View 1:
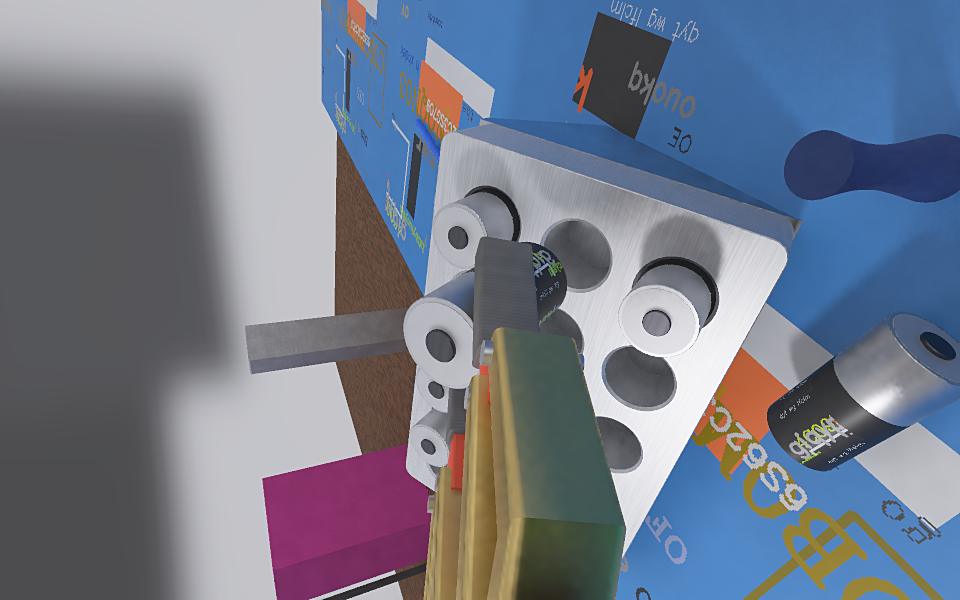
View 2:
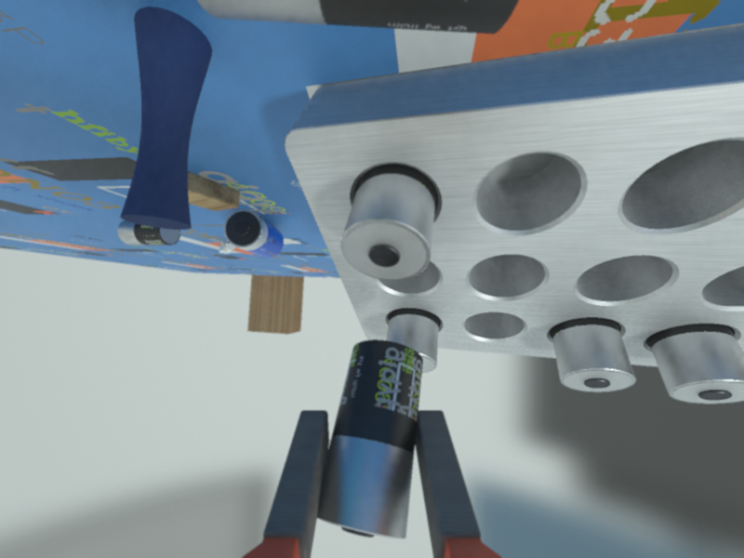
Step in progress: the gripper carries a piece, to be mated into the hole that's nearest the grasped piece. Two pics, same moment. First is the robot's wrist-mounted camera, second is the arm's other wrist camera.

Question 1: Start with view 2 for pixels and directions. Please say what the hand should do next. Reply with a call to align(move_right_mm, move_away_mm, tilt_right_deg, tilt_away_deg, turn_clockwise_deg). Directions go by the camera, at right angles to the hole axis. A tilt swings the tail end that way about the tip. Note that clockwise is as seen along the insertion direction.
align(2.8, -2.3, 1, 0, 0)
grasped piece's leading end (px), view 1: [531, 279]
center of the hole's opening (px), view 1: [574, 256]
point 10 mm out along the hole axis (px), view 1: [564, 265]
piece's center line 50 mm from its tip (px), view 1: [442, 344]
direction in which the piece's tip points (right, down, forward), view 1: [0.52, -0.38, 0.76]
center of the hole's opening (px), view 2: [406, 277]
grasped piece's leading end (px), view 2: [387, 355]
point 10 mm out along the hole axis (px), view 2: [403, 296]
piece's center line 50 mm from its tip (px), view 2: [358, 527]
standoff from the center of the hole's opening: 35 mm
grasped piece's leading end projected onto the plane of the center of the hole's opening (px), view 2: [399, 279]
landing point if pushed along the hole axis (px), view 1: [572, 247]
